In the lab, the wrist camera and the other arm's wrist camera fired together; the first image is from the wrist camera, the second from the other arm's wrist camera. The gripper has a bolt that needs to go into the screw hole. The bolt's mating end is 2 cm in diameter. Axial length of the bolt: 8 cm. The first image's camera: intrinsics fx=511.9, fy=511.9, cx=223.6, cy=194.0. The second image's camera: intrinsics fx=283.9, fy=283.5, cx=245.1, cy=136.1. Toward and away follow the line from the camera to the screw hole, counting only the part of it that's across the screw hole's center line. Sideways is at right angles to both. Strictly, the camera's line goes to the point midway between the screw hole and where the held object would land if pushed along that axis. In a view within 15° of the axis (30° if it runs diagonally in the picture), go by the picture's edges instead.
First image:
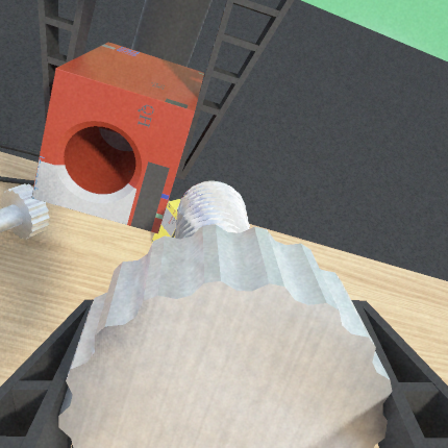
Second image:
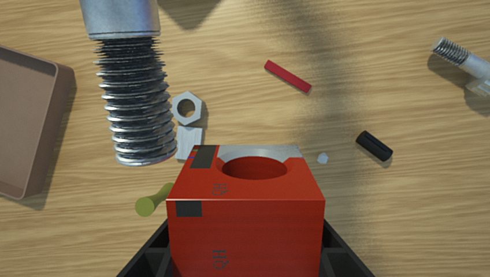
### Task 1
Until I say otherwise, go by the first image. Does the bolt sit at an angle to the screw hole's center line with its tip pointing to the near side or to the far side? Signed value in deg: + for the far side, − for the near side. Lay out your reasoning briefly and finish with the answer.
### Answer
Tip at (211, 211)
50 mm back along its center line: (219, 308)
If it were straight, that would be at (204, 314)
The difference has a component of 9.6 px to the near side
At about 4.28 px/mm, that's 9.6 / 4.28 = 2.2 mm
Its tail end leans asin(2.2 / 50) = 3° that way, so its tip points to the far side
Final answer: 3

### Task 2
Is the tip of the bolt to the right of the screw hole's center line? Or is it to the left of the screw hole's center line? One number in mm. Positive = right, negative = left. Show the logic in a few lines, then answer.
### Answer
Tip at (211, 211), screw hole at (98, 163)
Gap along the axis ≈ 1.0 mm
Pushed straight in, it lands at (211, 209)
Its miss has a component of 121.9 px right
Scale that way ≈ 3.51 px/mm
Offset = 121.9 / 3.51 = 34.7 mm
Final answer: 34.7

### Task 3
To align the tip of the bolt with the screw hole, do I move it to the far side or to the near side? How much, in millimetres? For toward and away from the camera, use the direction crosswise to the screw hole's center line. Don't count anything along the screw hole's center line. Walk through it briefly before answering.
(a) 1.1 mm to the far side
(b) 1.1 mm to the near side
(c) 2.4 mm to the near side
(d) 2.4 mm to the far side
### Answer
The first image: tip at (211, 211), screw hole at (98, 163)
The second image: tip at (147, 154), screw hole at (254, 162)
Let g be the gap along the axis, d the offset away from the first image's camera, and s the offset to the right in the first image
s ≈ 34.7 mm
In the first image it looks -6.9 mm out along the axis: 0.4 g + 0.88 d - 0.27 s = -6.9
In the second image it looks 2.1 mm out along the axis: 0.92 g + 0.39 d + 0.01 s = 2.1
Solving: g = 0.9 mm, d = 2.4 mm
Final answer: c

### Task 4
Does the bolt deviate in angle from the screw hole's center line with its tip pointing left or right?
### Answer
Left
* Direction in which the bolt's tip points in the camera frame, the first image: [-0.05, -0.36, 0.93]
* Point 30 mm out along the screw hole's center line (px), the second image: (255, 63)
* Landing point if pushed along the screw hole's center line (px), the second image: (148, 157)

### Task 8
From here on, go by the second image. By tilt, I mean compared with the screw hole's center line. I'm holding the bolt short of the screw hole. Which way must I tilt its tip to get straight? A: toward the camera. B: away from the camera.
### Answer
A

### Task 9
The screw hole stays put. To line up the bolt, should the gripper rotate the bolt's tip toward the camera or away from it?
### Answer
Rotate the tip 2° toward the camera.
